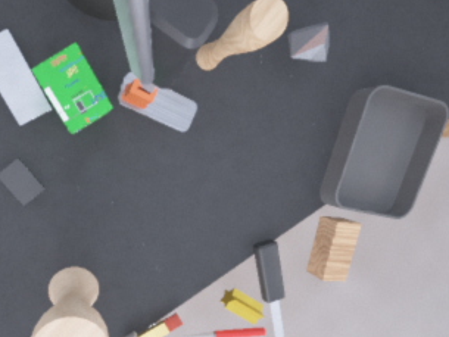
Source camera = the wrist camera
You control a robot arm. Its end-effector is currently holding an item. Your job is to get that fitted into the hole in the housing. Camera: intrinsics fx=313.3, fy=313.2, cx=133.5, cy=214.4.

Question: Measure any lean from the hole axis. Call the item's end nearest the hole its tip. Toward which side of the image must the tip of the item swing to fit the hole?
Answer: Left
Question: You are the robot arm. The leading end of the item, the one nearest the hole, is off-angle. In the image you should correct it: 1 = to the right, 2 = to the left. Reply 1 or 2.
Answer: 2
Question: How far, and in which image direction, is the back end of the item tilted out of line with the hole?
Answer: 7° to the left
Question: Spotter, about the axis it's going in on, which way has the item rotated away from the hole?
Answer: Clockwise
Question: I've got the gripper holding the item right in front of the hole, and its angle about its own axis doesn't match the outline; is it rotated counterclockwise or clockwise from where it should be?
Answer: It's rotated 11° clockwise from where it should be.
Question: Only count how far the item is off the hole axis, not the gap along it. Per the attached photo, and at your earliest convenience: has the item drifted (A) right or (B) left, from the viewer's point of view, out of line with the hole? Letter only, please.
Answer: B
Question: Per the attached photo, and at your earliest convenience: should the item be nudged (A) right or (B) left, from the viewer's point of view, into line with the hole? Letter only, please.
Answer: A
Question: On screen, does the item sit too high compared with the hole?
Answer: No
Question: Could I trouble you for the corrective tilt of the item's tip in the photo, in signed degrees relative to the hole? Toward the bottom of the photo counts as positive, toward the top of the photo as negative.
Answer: -2°
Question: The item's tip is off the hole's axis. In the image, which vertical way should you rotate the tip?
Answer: Up
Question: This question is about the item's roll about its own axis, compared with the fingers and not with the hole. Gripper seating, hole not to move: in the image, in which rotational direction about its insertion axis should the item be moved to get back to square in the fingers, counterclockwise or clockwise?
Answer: Clockwise
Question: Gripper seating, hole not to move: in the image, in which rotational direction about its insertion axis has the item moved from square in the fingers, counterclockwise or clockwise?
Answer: Counterclockwise
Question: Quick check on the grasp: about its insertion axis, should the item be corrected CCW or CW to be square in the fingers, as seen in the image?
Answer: CW
